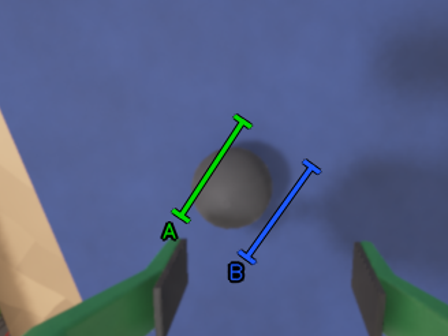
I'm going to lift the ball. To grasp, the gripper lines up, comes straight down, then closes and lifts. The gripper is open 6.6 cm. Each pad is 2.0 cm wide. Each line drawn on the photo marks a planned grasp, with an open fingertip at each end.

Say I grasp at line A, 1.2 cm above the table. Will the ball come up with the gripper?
Yes
